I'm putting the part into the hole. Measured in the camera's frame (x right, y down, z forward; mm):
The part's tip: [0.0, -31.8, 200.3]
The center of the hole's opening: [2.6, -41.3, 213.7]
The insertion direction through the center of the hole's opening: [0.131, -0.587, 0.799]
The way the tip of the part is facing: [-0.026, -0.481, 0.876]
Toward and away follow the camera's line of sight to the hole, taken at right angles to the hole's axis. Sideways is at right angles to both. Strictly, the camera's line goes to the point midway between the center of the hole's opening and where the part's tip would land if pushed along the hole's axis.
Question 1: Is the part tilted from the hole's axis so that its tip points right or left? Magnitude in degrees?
Left, 7 degrees

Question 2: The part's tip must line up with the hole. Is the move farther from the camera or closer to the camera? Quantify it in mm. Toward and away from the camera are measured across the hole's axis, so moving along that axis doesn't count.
Farther, 0.2 mm

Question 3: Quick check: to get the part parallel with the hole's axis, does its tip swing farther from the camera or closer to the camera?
Closer

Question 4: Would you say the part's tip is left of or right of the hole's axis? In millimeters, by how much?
Left, 0.5 mm
